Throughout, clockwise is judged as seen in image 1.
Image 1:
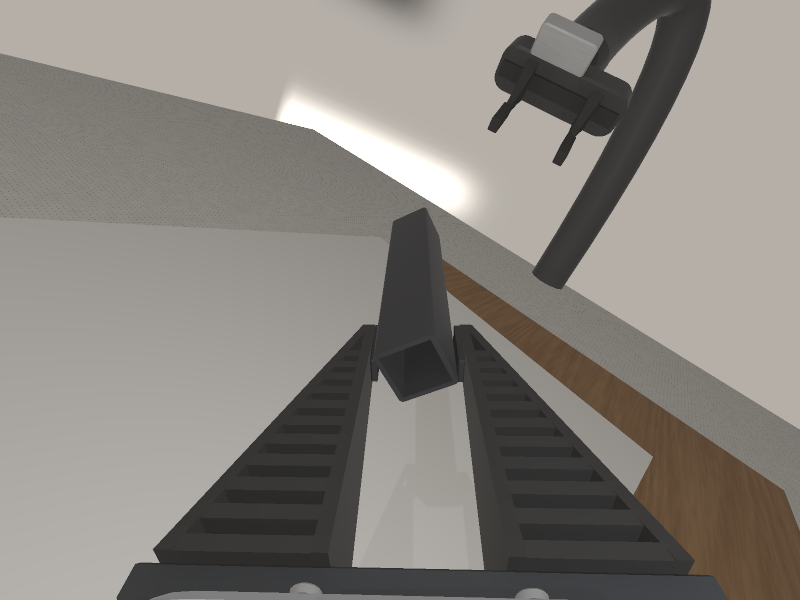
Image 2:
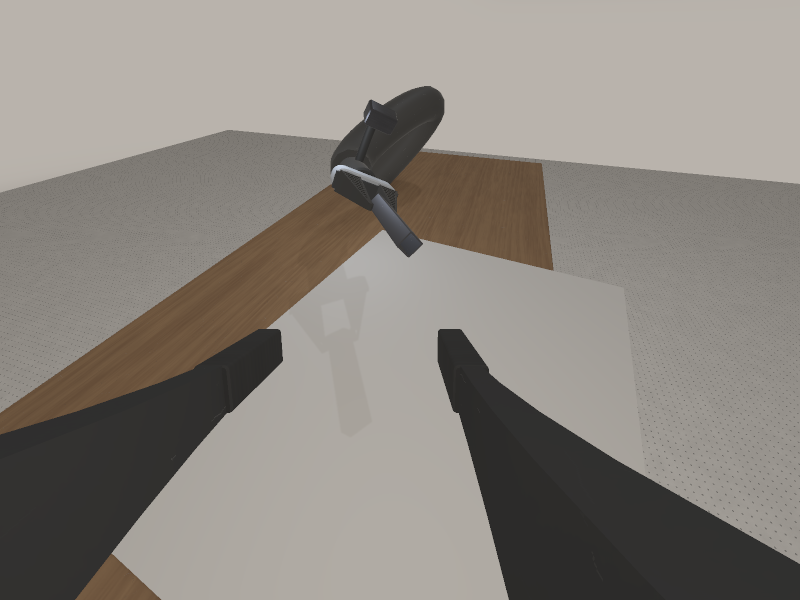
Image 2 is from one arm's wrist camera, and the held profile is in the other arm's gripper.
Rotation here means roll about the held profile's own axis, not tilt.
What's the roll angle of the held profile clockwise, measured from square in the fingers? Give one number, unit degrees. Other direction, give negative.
-25
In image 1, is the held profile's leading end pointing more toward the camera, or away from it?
away
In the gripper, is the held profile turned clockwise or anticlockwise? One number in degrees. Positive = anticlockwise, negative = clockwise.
25
